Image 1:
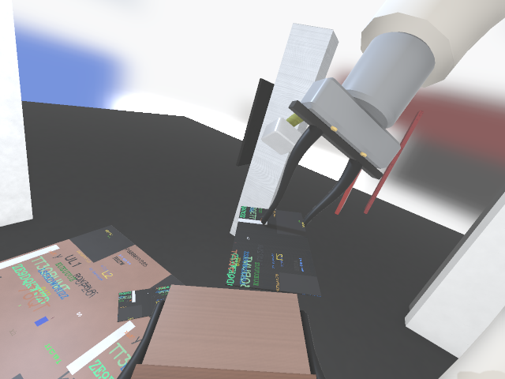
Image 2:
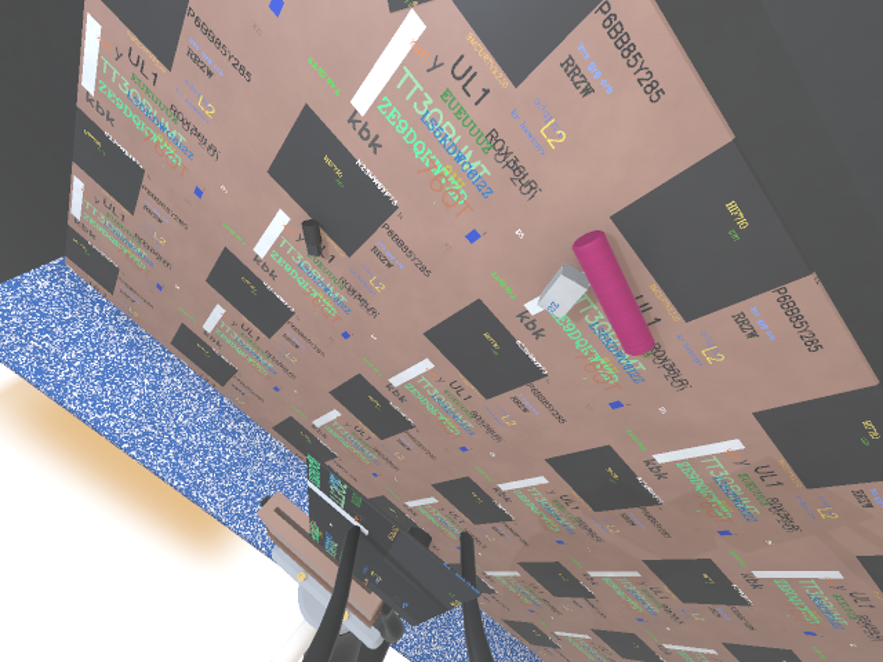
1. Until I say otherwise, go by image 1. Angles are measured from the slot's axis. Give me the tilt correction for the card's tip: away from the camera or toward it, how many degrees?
Away from the camera, 4°

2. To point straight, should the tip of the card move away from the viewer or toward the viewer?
away

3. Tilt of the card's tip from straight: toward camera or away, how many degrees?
Toward, 4°

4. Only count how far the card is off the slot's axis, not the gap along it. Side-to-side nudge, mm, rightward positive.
-21.0 mm

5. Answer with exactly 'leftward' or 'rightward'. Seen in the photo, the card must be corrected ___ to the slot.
leftward

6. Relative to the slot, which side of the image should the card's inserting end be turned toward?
Right

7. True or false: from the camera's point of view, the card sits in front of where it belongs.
False

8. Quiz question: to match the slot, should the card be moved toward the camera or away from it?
Toward it

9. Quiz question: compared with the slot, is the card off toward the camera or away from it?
Away from it
